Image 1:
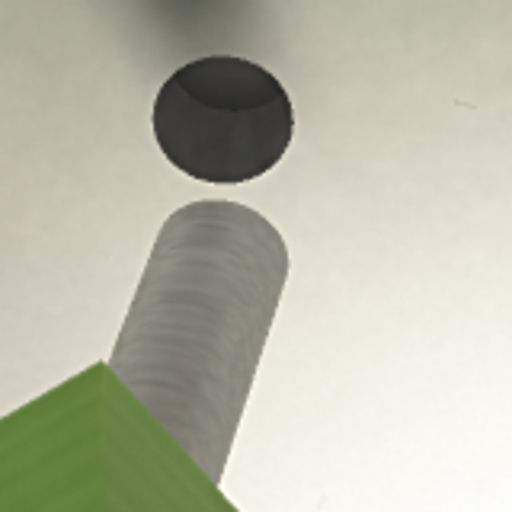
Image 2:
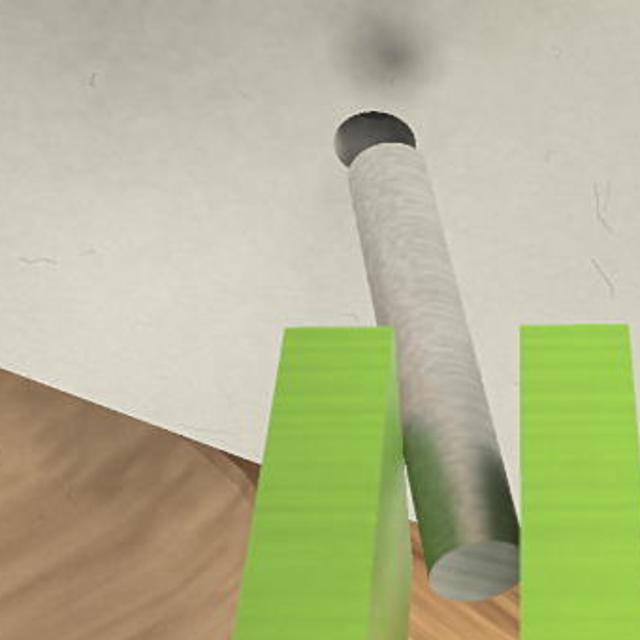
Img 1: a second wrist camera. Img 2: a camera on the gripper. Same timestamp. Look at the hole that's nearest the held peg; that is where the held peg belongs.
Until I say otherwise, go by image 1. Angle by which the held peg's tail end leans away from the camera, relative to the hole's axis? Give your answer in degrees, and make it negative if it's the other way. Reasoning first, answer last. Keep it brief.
If it were straight, the held peg would be seen about 31° from end-on
It's seen about 37° from end-on
Its tail end leans 37 - 31 = 6° farther from the camera, so its tip points closer to the camera
Answer: 6
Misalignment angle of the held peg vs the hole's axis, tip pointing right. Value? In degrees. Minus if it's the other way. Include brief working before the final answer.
Tip at x=222, y=257
10 mm back along its center line: x=170, y=401
If it were straight, that would be at x=204, y=386
The difference has a component of 31.5 px left
At about 25.11 px/mm, that's 31.5 / 25.11 = 1.3 mm
Its tail end leans asin(1.3 / 10) = 7° that way, so its tip points right
Answer: 7
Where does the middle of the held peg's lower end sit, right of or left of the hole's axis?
right
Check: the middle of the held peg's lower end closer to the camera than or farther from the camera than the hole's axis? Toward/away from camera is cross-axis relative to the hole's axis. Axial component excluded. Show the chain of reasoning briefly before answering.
Image 1: tip at x=222, y=257, hole at x=222, y=121
Image 2: tip at x=387, y=175, hole at x=374, y=144
Let g be the gap along the axis, d the offset away from image 1's camera, and s the offset to the right in image 1
s ≈ 0.8 mm
In image 1 it looks 5.6 mm out along the axis: 0.47 g + 0.88 d - 0.01 s = 5.6
In image 2 it looks 2.1 mm out along the axis: 0.63 g - 0.63 d - 0.45 s = 2.1
Solving: g = 6.7 mm, d = 2.8 mm
Answer: farther
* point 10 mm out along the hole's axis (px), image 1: x=205, y=236
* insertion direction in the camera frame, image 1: [0.12, -0.63, 0.77]
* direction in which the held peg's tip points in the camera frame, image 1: [0.25, -0.69, 0.68]
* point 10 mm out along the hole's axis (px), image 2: x=371, y=235
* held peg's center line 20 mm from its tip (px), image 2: x=434, y=379
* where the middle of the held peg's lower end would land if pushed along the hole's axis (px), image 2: x=389, y=115
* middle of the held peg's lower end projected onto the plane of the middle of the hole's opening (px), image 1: x=232, y=180
